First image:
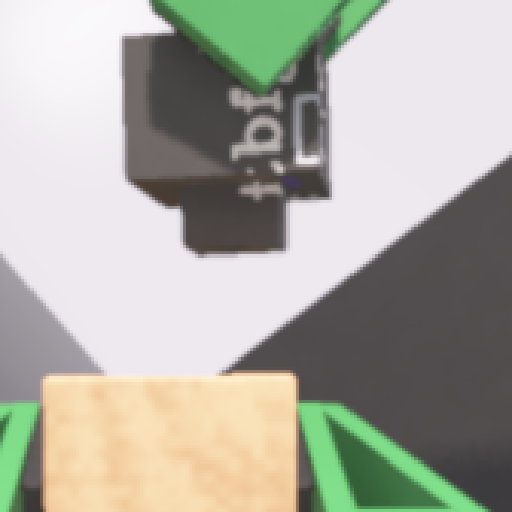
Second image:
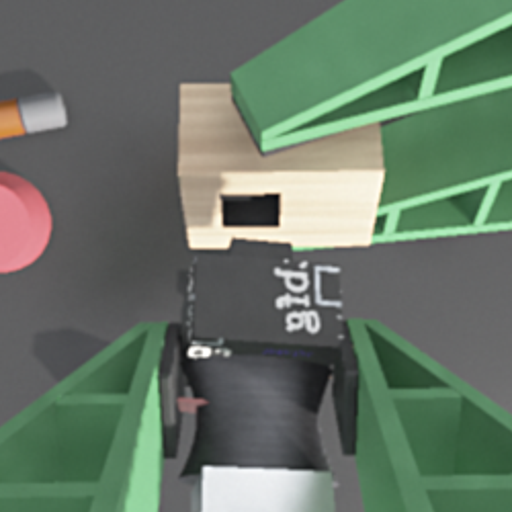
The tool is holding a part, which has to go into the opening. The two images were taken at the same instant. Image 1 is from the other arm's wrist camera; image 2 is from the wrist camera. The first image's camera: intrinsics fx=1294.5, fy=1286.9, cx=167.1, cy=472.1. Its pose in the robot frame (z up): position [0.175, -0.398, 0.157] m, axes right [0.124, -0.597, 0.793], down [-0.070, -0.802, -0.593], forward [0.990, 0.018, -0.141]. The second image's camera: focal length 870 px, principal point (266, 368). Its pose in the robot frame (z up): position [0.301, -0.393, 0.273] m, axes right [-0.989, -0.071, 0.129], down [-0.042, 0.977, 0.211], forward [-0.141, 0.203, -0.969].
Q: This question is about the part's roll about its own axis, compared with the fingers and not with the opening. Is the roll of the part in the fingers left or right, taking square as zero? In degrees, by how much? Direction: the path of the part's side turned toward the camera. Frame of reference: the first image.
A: Left, 12 degrees

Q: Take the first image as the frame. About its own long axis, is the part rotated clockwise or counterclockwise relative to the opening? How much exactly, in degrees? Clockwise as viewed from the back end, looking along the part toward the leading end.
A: Clockwise, 12 degrees
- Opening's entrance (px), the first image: (172, 376)
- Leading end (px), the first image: (236, 250)
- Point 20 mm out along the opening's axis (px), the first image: (170, 143)
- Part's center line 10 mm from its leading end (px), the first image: (233, 133)
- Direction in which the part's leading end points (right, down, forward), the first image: [0.03, 1.00, 0.07]
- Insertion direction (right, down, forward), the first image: [0.01, 1.00, 0.07]
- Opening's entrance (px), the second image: (250, 211)
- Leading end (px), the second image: (255, 254)
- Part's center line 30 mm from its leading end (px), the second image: (259, 471)
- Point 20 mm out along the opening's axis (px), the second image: (252, 335)
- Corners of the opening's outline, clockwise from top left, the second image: (219, 193), (281, 192), (280, 227), (221, 228)
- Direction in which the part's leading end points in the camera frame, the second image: [-0.02, -0.92, 0.39]
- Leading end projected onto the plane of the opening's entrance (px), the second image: (254, 188)
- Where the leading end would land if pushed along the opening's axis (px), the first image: (237, 376)
